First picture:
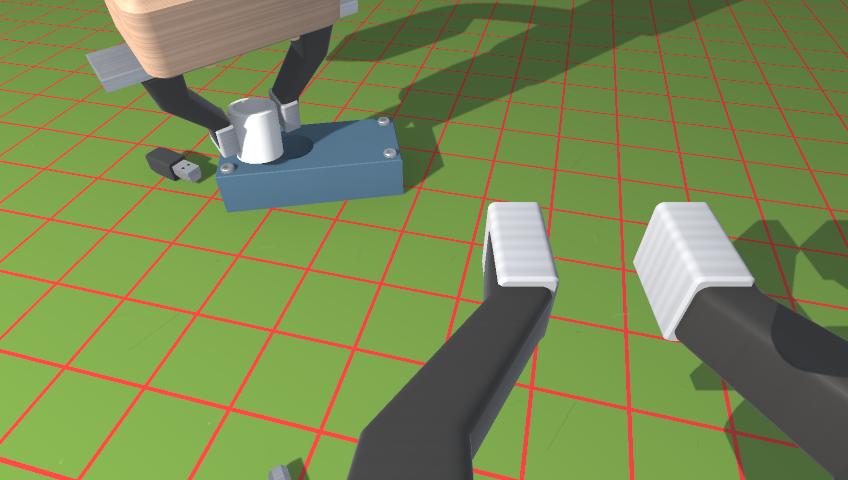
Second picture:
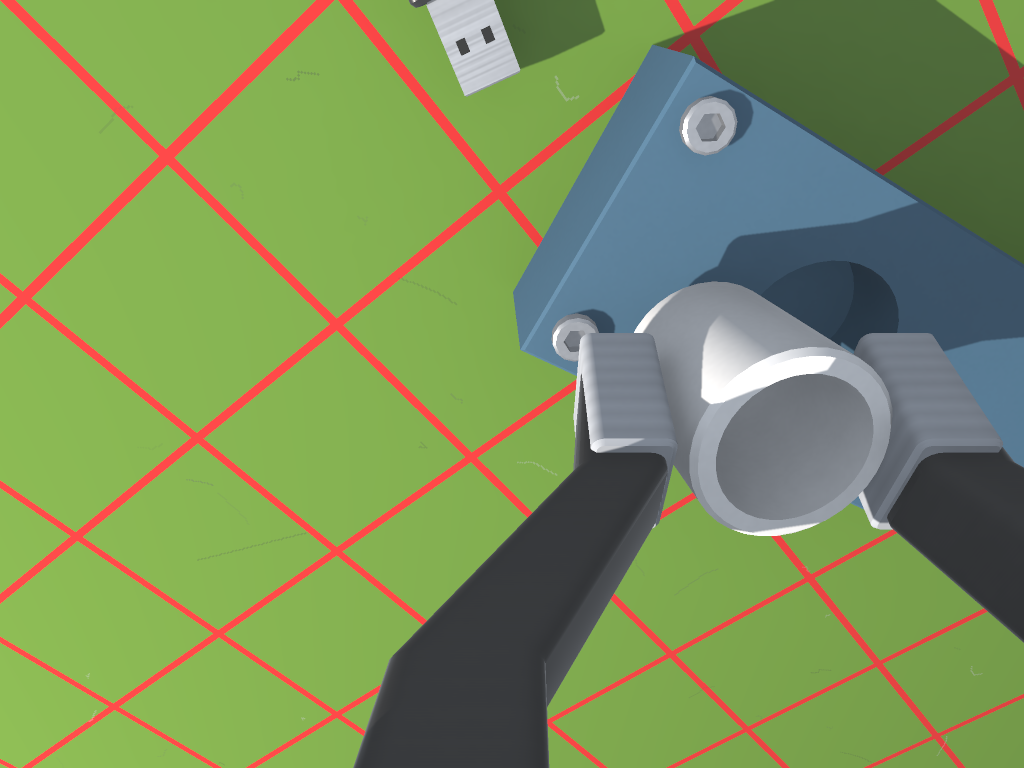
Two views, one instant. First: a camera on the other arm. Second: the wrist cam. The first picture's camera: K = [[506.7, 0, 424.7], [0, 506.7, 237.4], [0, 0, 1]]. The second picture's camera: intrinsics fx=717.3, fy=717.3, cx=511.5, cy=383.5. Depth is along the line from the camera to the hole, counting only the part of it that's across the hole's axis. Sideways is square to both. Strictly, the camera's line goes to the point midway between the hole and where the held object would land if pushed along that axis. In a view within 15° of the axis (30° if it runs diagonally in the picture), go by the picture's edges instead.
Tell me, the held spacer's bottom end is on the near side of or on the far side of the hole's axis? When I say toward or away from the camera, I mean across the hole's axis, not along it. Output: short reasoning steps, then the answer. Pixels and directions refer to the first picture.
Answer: The first picture: leading end at (260, 152), hole at (291, 146)
The second picture: leading end at (703, 362), hole at (817, 338)
Let g be the gap along the axis, d the offset away from the first picture's camera, and s the offset to the right in the first picture
s ≈ -15.7 mm
In the first picture it looks -0.4 mm out along the axis: 0.84 g + 0.54 d + 0.02 s = -0.4
In the second picture it looks -12.3 mm across the axis (right is positive): 0.92 d + 0.4 s = -12.3
Solving: g = 4.1 mm, d = -6.5 mm
Final answer: Near side
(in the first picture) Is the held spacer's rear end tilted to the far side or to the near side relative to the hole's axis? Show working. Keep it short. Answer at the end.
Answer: If it were straight, the held spacer would be seen about 57° from end-on
It's seen about 63° from end-on
Its rear end leans 63 - 57 = 6° to the far side, so its leading end points to the near side
Final answer: Far side
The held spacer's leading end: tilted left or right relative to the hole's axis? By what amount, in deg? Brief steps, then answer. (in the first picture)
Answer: Leading end at (260, 152)
20 mm back along its center line: (253, 114)
If it were straight, that would be at (250, 117)
The difference has a component of 3.0 px right
At about 2.21 px/mm, that's 3.0 / 2.21 = 1.4 mm
Its rear end leans asin(1.4 / 20) = 4° that way, so its leading end points left
Final answer: Left, 4 deg
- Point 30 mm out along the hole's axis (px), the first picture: (280, 93)
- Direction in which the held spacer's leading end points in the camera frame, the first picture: [-0.03, 0.80, 0.60]
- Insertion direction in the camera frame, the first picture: [0.00, 0.72, 0.70]
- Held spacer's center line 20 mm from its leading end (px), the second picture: (774, 430)
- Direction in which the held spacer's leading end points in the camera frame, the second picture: [-0.14, -0.40, 0.91]
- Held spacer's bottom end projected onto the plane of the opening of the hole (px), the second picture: (695, 348)
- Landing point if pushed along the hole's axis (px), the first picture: (262, 159)
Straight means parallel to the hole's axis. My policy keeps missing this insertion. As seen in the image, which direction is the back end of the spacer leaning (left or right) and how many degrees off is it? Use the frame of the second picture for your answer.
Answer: Right, 7 degrees
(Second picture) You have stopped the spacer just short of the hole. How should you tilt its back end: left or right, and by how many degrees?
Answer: Left, 7°
